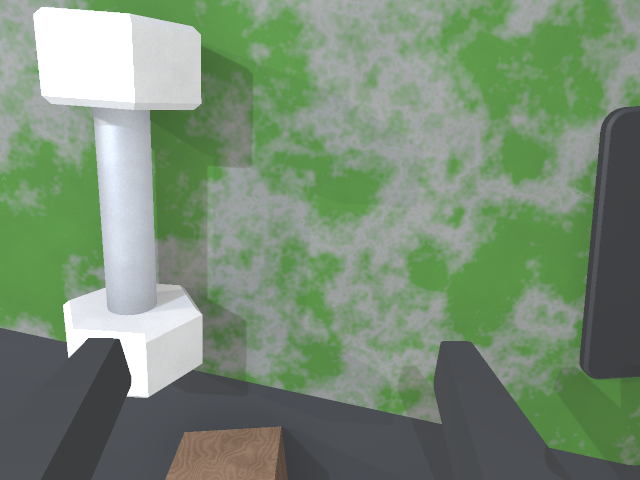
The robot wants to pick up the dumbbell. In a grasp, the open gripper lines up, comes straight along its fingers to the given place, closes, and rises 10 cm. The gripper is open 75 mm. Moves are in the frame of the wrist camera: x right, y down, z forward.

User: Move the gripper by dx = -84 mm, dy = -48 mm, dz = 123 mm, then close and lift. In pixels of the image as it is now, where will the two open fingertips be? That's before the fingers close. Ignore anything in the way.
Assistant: (58, 202) and (207, 203)

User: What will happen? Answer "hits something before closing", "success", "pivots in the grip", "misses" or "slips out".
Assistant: success

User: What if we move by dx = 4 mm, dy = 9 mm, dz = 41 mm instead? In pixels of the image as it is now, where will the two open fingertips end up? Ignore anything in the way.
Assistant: (189, 354) and (418, 356)

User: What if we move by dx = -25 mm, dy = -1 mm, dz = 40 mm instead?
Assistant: (99, 323) and (329, 325)

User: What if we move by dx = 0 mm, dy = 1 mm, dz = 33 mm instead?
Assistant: (169, 335) and (410, 337)
